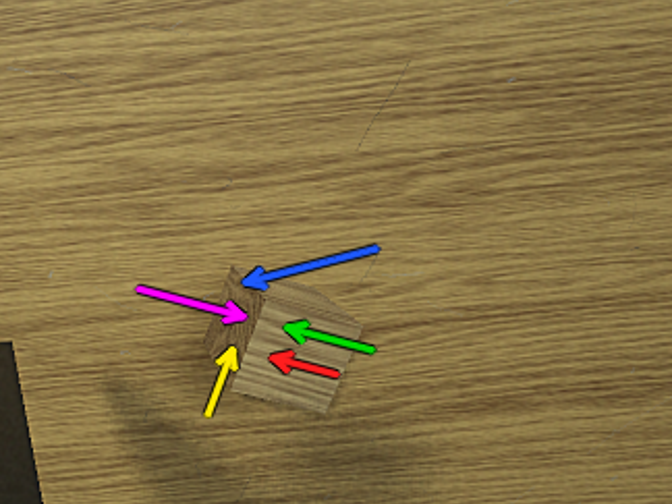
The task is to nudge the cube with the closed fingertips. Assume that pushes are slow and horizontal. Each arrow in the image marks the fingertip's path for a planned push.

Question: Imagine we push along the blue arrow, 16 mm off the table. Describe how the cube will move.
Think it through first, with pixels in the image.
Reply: The push goes from (376, 248) to (246, 282).
In the image, it goes mostly left.
The center of mass is at (275, 334).
The push's line passes above the center of mass.
Pushing left, above the center of mass, turns it counterclockwise.
Answer: It slides, and turns counterclockwise by about 15° (seen from above).
